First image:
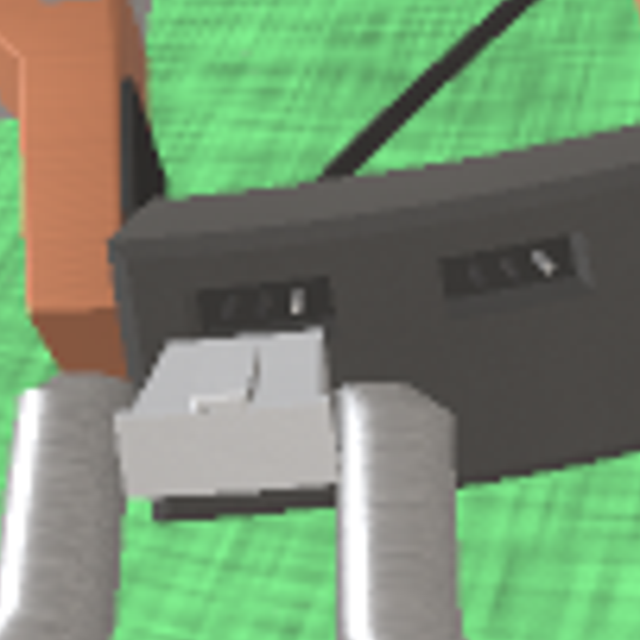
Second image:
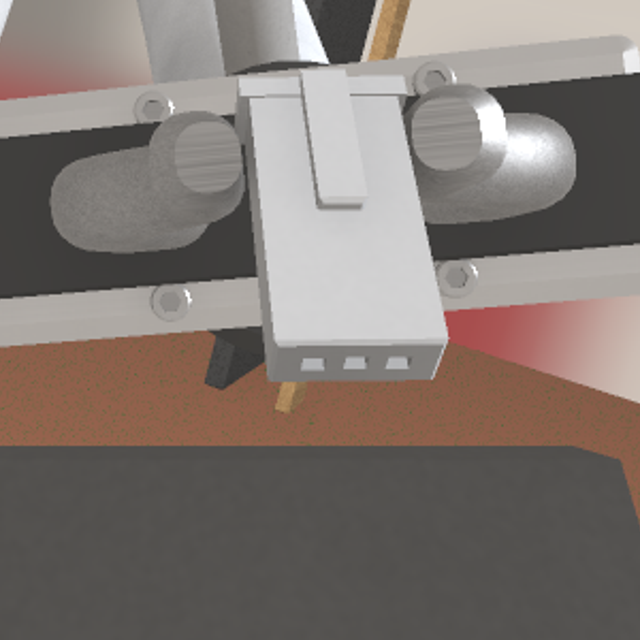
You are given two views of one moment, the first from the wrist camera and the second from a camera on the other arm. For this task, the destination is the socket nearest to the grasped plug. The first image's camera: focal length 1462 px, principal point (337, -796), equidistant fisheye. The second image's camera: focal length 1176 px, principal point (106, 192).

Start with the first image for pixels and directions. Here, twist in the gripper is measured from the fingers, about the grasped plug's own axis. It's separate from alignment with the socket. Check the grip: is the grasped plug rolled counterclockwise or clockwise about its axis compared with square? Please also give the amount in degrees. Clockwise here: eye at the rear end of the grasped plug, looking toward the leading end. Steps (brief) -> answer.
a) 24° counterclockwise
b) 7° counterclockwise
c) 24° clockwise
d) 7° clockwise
Across its leading end, its midline runs from (173, 372) to (326, 359)
Square in the fingers, that would run from (173, 363) to (327, 367)
So it's rolled about 7° counterclockwise
Final answer: b
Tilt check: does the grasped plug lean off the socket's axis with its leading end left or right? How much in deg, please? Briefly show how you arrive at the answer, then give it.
Leading end at (249, 366)
20 mm back along its center line: (232, 431)
If it were straight, that would be at (232, 431)
The difference has a component of 0.0 px right
At about 15.39 px/mm, that's 0.0 / 15.39 = 0.0 mm
Its rear end leans asin(0.0 / 20) = 0° that way
Final answer: 0°
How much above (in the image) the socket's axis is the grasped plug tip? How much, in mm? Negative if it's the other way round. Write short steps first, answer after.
Leading end at (249, 366), socket at (260, 316)
Gap along the axis ≈ 10.6 mm
Pushed straight in, it lands at (257, 339)
Its miss has a component of 23.4 px down in the image
Scale that way ≈ 10.35 px/mm
Offset = 23.4 / 10.35 = 2.3 mm
Final answer: -2.3
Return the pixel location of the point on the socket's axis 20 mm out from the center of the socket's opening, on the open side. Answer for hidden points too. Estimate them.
(246, 367)
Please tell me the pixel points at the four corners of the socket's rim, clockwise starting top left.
(181, 291), (328, 275), (339, 338), (192, 354)
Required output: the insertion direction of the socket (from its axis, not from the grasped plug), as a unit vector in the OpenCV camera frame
[0.00, 0.53, 0.85]
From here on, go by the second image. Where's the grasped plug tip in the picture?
(356, 363)
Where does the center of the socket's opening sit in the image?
(374, 491)
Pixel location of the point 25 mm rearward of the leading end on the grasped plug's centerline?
(316, 103)
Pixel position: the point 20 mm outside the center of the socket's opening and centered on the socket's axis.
(336, 238)
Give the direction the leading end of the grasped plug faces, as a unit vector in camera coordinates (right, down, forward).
[0.00, 0.78, -0.62]
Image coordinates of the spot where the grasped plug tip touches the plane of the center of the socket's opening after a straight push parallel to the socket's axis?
(378, 505)
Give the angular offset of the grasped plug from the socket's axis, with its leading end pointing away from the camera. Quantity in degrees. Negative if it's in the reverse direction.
0
